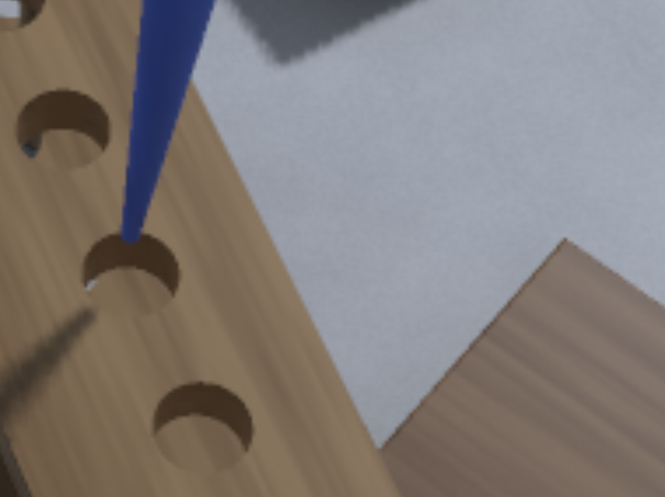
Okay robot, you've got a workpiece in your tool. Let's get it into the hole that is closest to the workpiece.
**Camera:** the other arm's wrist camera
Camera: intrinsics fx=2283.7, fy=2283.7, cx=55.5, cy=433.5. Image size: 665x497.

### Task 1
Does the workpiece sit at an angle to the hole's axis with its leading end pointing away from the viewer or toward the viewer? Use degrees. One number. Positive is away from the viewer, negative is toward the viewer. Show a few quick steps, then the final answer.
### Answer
Leading end at [129, 236]
20 mm back along its center line: [159, 92]
If it were straight, that would be at [139, 127]
The difference has a component of 40.1 px away from the viewer
At about 9.0 px/mm, that's 40.1 / 9.0 = 4.5 mm
Its upper end leans asin(4.5 / 20) = 13° that way, so its leading end points toward the viewer
Answer: -13
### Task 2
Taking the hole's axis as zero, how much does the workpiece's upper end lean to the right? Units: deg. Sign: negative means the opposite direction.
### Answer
4
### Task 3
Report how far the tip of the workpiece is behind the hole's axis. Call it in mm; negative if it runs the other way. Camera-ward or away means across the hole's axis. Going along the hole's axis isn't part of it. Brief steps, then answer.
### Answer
Leading end at [129, 236], hole at [130, 274]
Gap along the axis ≈ 6.6 mm
Pushed straight in, it lands at [126, 268]
Its miss has a component of 5.4 px away from the viewer
Scale that way ≈ 8.43 px/mm
Offset = 5.4 / 8.43 = 0.6 mm
Answer: 0.6
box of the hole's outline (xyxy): [81, 231, 179, 317]
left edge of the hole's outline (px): [81, 269]
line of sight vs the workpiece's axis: 44°
